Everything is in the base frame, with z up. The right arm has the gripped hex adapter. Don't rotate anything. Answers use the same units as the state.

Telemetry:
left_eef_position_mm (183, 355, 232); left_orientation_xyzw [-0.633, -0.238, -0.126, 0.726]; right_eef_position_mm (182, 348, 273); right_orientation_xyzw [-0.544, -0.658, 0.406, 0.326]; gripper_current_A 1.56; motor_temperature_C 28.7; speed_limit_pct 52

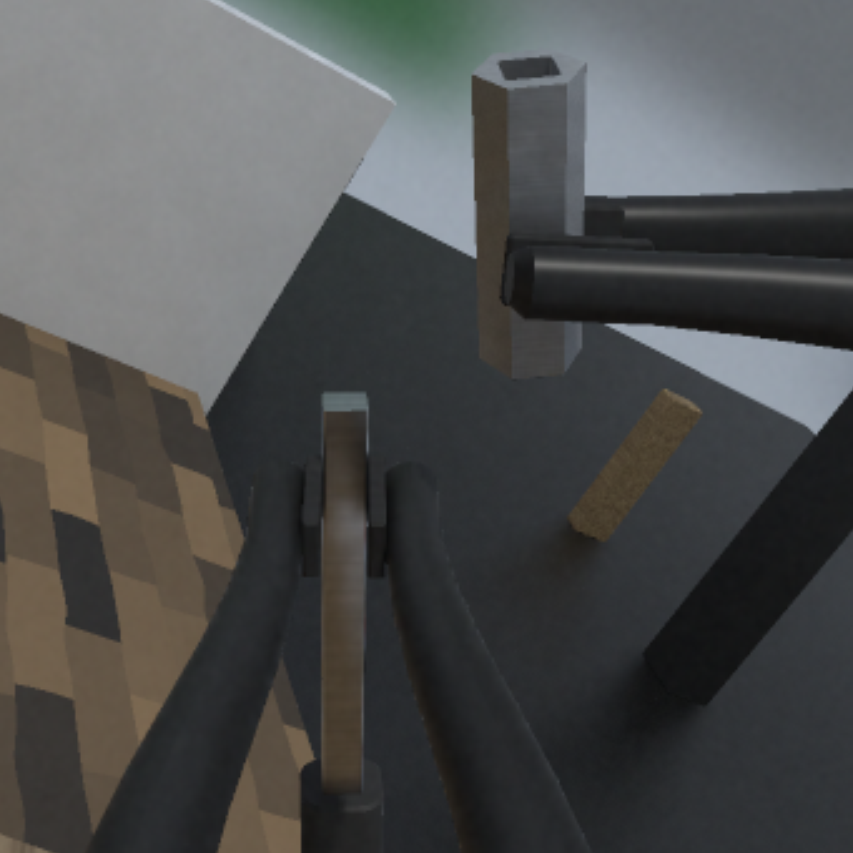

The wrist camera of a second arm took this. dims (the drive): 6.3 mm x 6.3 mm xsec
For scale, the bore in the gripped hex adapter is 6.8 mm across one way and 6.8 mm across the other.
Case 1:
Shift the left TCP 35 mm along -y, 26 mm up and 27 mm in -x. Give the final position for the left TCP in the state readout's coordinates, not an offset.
(156, 320, 258)
